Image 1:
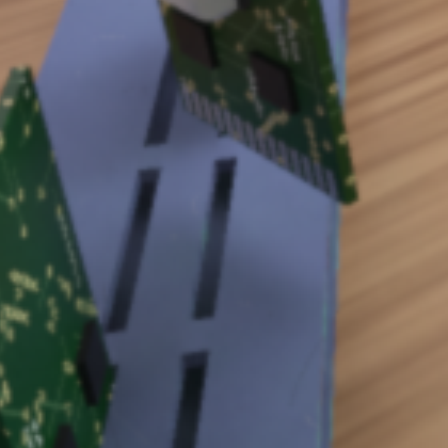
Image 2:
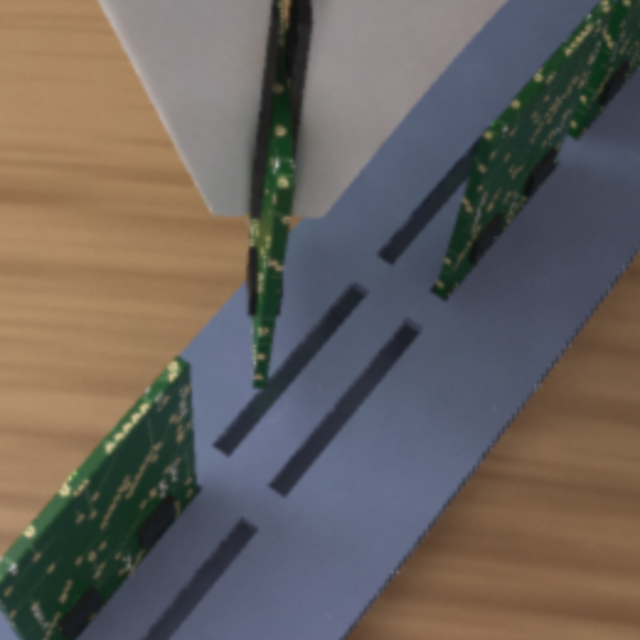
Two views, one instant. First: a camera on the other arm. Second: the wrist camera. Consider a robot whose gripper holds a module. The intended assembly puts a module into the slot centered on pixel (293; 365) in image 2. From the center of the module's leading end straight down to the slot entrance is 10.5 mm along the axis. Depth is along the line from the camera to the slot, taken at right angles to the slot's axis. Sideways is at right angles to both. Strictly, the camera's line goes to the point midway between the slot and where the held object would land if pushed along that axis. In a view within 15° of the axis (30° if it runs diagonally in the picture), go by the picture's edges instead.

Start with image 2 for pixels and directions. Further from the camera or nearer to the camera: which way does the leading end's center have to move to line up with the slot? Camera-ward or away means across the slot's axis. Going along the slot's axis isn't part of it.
nearer
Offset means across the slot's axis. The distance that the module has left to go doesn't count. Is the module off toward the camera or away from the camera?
away from the camera
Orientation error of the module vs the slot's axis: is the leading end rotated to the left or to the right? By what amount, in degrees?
2° left
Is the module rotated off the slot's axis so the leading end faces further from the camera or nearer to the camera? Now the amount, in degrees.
1° nearer
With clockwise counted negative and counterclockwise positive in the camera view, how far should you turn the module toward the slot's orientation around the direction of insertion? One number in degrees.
-39°
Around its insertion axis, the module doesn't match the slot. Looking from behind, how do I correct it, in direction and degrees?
Clockwise by 39°
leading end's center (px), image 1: (268, 154)
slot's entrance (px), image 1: (214, 232)
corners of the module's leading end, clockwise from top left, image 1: (185, 111), (197, 104), (359, 201), (347, 208)
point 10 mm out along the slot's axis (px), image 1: (197, 157)
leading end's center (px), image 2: (256, 283)
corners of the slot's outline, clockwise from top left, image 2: (353, 280), (370, 291), (228, 457), (211, 445)
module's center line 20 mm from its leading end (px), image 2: (266, 189)
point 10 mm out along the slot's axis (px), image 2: (297, 329)
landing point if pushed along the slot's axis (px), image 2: (254, 322)
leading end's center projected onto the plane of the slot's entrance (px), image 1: (284, 232)
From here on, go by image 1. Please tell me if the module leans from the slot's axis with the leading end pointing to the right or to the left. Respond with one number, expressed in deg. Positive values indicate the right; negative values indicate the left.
1
